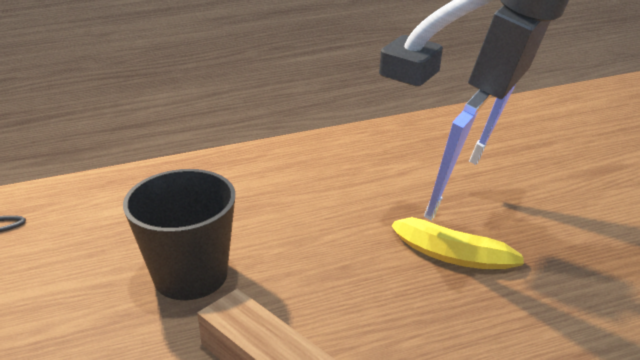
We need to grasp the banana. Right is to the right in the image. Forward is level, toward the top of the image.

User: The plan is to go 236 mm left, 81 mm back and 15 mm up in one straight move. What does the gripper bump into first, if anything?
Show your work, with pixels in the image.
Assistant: Path of the gripper's tip: (452, 187) to (168, 233)
Height above the table: 36 mm to 51 mm
After 180 mm, a finger hits the cup at (216, 247).
Answer: The cup
